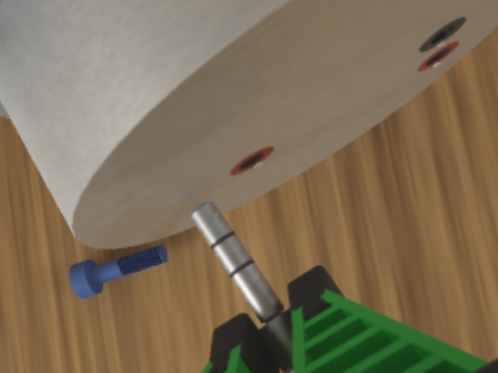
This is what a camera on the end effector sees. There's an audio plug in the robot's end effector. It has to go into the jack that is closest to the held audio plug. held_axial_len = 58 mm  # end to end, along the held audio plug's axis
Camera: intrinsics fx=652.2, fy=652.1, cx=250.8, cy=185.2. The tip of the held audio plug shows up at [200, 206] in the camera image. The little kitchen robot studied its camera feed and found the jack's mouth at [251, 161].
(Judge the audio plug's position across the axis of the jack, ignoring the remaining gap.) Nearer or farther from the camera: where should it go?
nearer

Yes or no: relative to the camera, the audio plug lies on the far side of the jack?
Yes

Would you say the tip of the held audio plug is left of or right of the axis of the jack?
Left

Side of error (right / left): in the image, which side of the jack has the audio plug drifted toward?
Left

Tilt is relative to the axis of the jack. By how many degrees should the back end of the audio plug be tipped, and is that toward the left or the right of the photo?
3°, toward the left.

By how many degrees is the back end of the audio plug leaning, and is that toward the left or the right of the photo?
3°, toward the right.
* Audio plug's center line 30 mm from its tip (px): [275, 318]
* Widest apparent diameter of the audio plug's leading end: 19 px
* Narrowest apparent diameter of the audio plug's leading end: 4 px
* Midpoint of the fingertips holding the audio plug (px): [282, 322]
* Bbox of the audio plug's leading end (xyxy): [192, 200, 208, 212]
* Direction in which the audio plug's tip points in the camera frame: [-0.56, -0.81, 0.18]
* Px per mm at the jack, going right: 4.4
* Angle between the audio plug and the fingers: 68 deg
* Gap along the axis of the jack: 2.2 mm
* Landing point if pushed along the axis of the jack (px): [195, 198]
